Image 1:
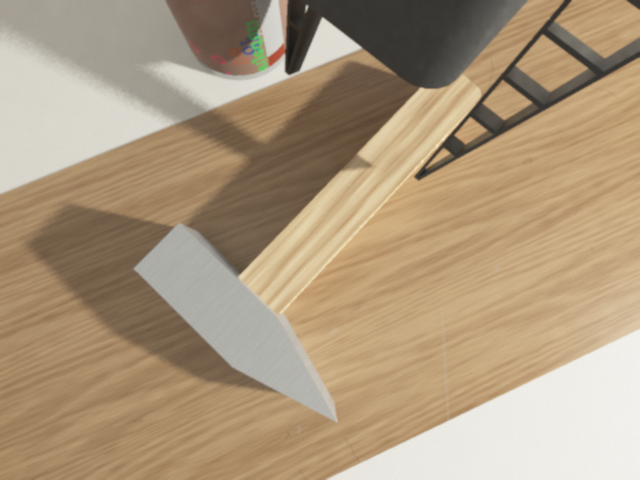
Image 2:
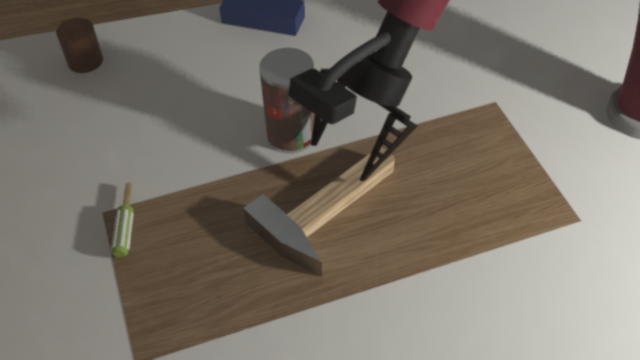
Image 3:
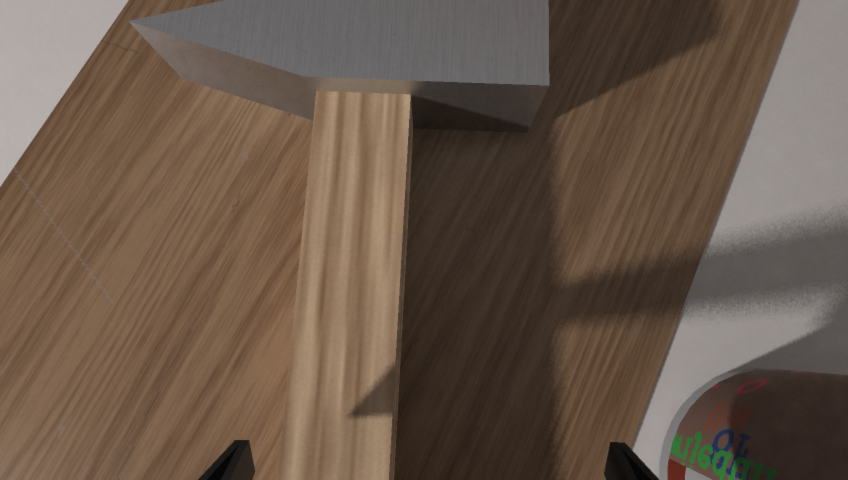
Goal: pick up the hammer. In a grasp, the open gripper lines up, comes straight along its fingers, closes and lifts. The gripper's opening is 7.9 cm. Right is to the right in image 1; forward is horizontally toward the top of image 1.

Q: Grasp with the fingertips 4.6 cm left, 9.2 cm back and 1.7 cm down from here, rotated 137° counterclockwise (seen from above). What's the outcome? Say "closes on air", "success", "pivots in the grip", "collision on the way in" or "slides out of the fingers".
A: slides out of the fingers
